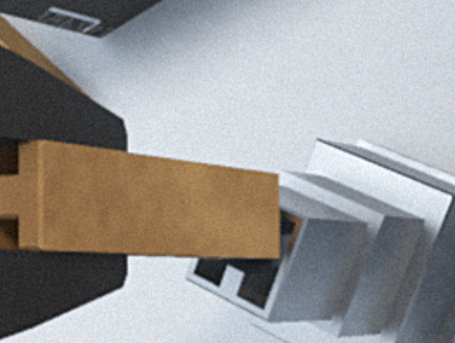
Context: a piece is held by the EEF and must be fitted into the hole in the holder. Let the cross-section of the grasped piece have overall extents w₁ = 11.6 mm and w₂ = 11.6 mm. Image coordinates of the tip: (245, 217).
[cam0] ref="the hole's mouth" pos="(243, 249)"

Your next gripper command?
Twist the piece 23 deg clockwise, as seen from its tail end. Shift the piece 0.005 m toward the bottom of the picture and 0.001 m further from the camera. Then guide it straight in.

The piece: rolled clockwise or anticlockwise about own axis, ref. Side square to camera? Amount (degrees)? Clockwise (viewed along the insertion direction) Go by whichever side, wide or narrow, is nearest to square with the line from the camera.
Anticlockwise, 6 deg

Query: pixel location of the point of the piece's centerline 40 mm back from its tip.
(61, 201)

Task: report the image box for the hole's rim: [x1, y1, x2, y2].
[194, 192, 294, 306]

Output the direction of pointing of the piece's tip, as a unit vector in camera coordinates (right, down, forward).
[0.58, 0.00, 0.82]

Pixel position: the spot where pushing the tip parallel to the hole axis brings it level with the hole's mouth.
(251, 217)

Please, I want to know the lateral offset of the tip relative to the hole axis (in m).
0.005 m
